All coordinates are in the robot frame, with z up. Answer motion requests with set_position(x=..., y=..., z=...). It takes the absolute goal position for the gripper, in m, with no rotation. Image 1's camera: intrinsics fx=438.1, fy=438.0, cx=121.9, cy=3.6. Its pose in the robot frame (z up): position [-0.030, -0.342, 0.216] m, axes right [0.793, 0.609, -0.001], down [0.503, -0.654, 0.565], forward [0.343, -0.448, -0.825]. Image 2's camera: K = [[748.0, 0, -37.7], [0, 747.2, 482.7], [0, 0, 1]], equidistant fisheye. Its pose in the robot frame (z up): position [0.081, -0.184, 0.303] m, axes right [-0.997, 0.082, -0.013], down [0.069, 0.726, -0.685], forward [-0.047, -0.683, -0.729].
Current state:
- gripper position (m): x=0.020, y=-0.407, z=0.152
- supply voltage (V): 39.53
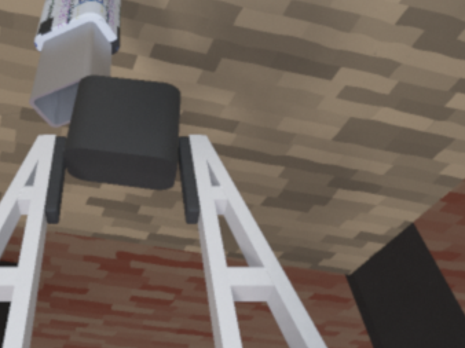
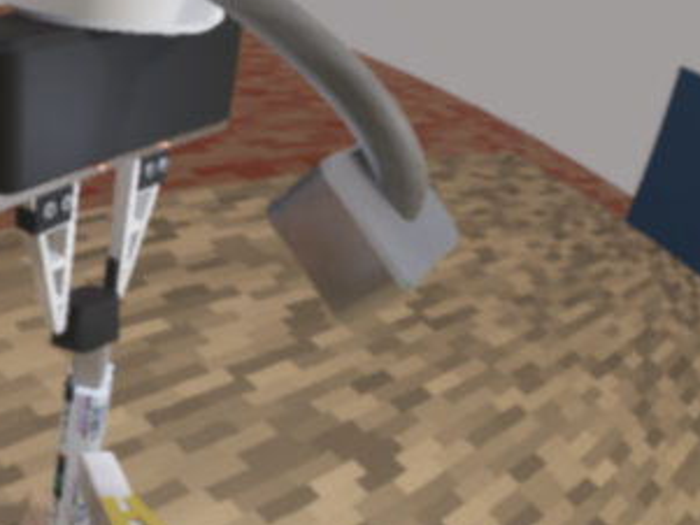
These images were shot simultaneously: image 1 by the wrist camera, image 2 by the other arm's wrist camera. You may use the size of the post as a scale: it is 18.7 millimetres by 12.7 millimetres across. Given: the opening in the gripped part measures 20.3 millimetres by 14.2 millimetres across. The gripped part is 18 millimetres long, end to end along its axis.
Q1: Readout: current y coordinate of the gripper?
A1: -0.407 m
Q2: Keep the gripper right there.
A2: set_position(x=0.020, y=-0.407, z=0.152)
